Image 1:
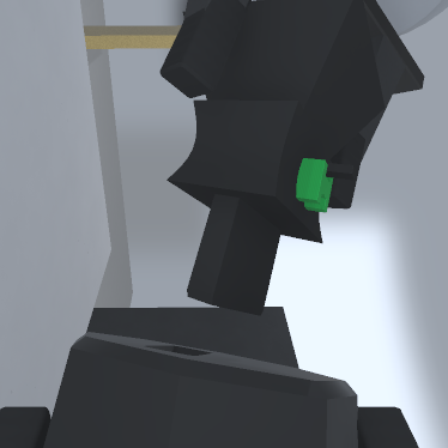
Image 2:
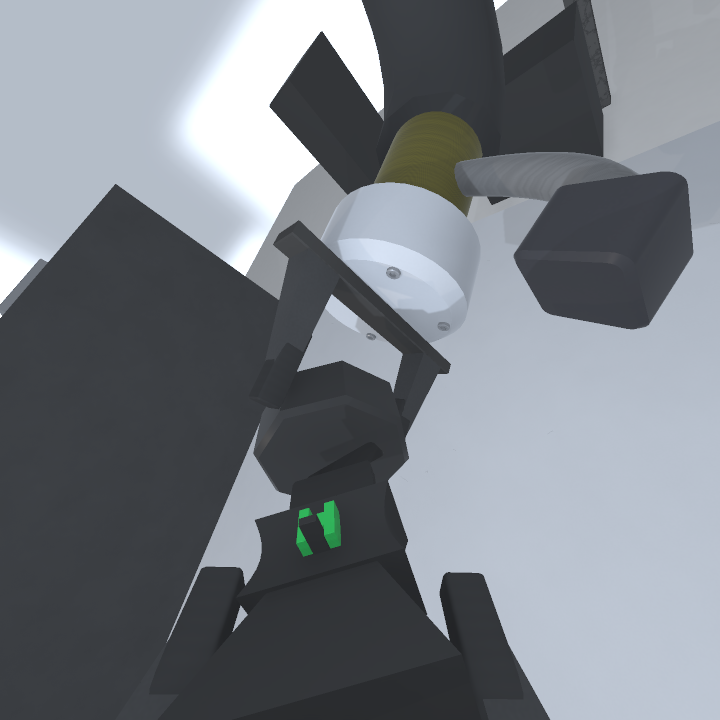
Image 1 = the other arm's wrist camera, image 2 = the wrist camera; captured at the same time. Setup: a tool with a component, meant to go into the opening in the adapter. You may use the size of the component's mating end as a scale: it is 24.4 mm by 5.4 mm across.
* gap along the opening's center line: 8.7 mm
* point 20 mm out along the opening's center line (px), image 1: [199, 245]

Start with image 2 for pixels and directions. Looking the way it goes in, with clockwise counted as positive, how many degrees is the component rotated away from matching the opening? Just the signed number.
+20

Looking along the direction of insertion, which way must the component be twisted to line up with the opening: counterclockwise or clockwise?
counterclockwise
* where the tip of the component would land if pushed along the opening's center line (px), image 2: [332, 454]
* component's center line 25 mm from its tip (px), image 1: [258, 186]

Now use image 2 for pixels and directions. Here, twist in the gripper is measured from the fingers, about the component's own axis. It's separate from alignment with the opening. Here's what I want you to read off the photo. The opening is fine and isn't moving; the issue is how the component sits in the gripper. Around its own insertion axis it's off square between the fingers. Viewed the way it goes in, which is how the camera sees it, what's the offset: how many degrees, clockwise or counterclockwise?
19 degrees counterclockwise

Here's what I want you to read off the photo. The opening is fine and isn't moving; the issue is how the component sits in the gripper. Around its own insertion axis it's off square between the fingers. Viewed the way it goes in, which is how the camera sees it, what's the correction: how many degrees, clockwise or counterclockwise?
19 degrees clockwise

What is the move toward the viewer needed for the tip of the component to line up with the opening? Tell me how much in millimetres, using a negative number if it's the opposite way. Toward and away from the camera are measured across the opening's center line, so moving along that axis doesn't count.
-6.3

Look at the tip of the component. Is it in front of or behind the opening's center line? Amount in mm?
6.3 mm in front
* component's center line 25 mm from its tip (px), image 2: [335, 554]

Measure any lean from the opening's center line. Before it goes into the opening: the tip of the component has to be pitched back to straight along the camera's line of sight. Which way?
Toward the lens
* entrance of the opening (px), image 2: [345, 466]
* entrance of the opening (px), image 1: [182, 350]

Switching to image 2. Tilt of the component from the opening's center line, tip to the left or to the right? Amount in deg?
0°
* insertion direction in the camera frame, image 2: [-0.10, -0.54, 0.84]
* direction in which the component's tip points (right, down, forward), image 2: [-0.10, -0.38, 0.92]
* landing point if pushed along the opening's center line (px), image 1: [221, 357]
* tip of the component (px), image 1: [227, 307]
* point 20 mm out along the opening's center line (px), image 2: [349, 523]
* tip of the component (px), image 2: [333, 477]

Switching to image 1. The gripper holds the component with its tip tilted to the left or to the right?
The tip is tilted to the left.

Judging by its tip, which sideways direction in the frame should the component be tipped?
Right

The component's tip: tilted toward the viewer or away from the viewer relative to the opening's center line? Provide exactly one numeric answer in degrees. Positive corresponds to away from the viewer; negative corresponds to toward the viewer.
7

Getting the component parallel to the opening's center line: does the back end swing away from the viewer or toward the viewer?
away
